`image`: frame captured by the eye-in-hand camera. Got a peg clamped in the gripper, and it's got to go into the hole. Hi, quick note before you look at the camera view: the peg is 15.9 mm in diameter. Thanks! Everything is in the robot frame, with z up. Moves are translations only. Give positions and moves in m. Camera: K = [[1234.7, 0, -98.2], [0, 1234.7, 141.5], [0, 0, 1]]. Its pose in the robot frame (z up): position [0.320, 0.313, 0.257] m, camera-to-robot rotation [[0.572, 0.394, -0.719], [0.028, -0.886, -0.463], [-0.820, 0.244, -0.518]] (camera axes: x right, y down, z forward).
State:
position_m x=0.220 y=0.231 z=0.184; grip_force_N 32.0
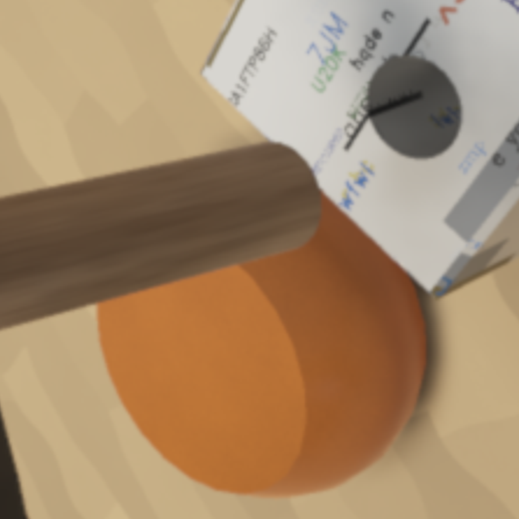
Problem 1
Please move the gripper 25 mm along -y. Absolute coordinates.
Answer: x=0.220 y=0.206 z=0.184

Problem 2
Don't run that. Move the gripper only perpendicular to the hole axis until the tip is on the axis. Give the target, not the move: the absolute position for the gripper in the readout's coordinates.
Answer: x=0.218 y=0.236 z=0.184
